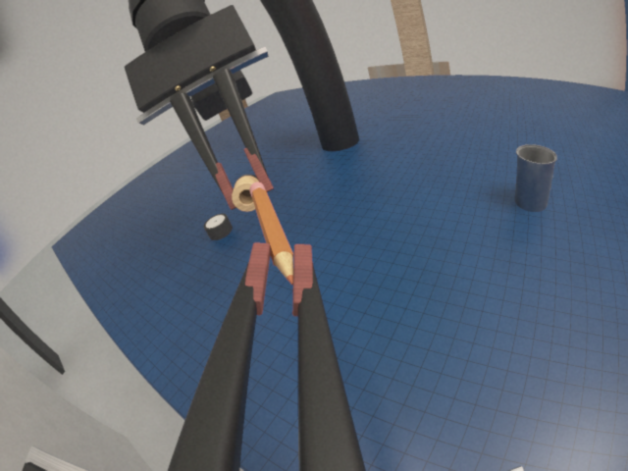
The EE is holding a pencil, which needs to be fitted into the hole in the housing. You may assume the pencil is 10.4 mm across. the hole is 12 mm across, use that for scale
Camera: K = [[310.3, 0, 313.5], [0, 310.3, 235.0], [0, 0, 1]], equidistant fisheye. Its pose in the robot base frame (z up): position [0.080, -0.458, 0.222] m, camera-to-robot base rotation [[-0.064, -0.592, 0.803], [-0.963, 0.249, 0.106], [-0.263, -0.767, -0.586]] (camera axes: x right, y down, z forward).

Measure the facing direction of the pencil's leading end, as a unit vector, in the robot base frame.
[0.97, 0.25, -0.02]

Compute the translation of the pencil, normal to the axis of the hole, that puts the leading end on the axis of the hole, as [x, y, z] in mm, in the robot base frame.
[-3.0, 10.6, -7.3]

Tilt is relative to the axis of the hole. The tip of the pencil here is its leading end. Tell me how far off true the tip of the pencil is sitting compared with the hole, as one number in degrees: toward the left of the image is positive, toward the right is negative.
9°

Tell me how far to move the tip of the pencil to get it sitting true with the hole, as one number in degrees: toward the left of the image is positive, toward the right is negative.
-9°

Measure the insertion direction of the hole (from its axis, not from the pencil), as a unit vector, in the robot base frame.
[0.97, 0.15, -0.18]

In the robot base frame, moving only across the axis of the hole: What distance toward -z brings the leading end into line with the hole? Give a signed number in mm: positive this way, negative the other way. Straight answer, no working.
+7.3

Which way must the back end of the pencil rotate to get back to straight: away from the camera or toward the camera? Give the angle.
Toward the camera, 6°

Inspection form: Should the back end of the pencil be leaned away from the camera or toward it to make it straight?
The back end should be leaned 6° toward the camera.

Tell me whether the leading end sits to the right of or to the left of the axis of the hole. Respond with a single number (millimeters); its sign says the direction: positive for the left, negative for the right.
-6.6

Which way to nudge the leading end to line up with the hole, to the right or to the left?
Left

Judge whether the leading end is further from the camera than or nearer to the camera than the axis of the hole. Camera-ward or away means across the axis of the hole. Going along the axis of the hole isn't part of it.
Nearer

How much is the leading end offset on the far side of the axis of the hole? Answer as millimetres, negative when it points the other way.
-11.4

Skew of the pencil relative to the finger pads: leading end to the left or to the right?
Left
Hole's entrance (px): (246, 197)
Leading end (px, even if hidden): (256, 188)
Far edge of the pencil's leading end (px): (256, 193)
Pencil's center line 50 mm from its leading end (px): (268, 220)
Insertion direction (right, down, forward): [-0.17, -0.40, 0.90]
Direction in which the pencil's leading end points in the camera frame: [-0.29, -0.49, 0.82]

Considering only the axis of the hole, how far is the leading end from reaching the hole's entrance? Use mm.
Unclear from this far: roughly 8 to 32 mm. A closer look would settle it.
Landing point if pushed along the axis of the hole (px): (257, 183)
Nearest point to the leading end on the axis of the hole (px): (246, 203)
